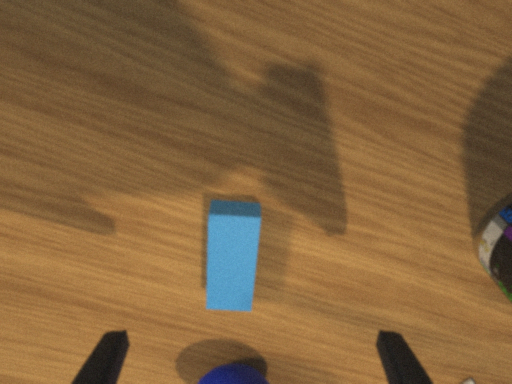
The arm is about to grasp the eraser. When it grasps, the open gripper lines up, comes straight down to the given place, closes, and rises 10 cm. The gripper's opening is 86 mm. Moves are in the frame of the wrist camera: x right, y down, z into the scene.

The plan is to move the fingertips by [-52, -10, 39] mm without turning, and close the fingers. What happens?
A finger hits the eraser on the way in.
